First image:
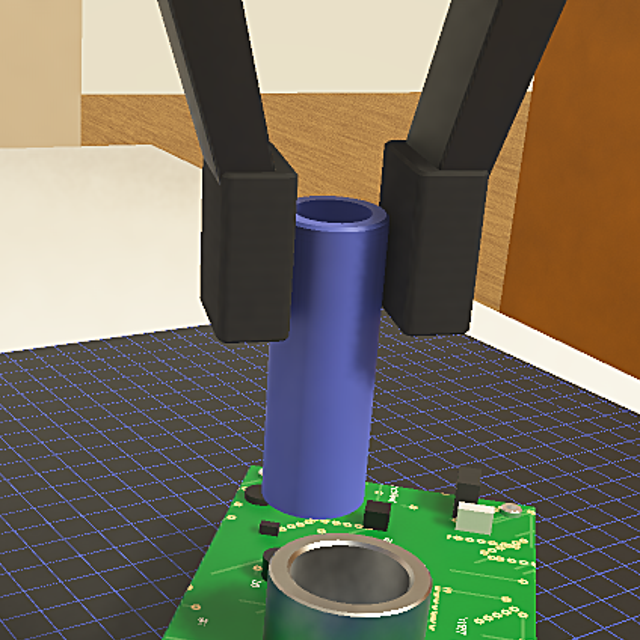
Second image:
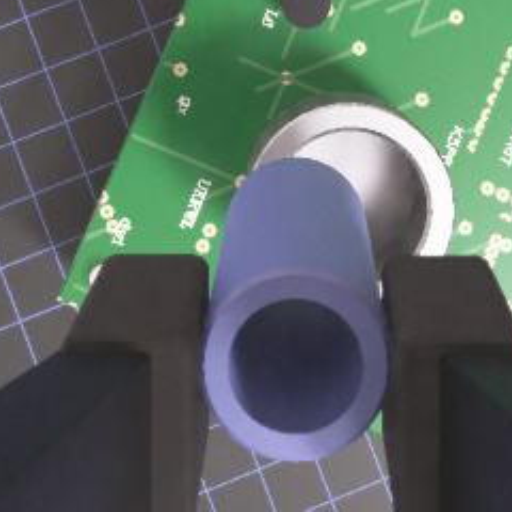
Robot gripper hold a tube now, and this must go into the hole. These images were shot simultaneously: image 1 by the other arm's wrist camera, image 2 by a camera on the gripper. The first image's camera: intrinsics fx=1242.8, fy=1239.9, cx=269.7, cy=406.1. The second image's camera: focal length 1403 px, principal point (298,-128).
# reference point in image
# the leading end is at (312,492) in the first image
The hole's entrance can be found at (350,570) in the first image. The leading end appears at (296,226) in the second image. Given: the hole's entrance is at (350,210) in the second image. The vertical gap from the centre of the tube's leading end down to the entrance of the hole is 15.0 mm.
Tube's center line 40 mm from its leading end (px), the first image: (328,267)
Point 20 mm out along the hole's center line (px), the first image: (362,466)
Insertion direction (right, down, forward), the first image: [-0.07, 0.92, 0.38]
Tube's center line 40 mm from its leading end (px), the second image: (295,332)
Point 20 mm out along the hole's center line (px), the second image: (363,240)
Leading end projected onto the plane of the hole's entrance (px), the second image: (291,205)
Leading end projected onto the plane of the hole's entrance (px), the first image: (305,570)
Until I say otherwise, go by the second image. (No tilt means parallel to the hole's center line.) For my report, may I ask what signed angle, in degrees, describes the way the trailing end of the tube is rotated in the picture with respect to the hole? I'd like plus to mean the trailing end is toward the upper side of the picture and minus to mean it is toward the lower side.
-3°
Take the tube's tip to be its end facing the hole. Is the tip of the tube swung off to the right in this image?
Yes.
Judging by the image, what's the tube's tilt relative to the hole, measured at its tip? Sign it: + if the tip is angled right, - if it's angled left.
2°
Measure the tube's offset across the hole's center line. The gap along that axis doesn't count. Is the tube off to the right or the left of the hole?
It's off to the left.
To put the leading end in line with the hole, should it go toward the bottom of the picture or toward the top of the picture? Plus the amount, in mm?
Down, 0.7 mm
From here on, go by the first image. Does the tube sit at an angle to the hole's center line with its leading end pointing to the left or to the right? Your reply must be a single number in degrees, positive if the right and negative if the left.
1
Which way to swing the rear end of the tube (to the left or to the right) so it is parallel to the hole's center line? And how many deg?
Right, 1°
